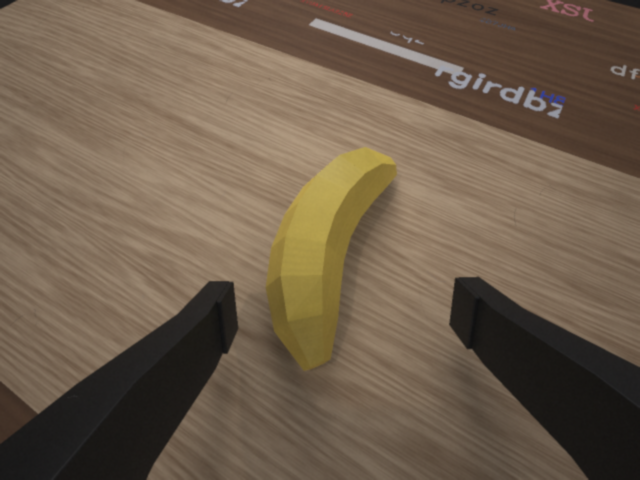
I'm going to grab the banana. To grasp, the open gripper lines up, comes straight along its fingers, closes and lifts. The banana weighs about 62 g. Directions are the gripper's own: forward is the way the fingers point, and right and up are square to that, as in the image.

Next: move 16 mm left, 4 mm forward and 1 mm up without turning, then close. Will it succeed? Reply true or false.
true

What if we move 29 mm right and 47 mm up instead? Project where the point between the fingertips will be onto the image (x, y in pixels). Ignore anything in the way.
(423, 185)
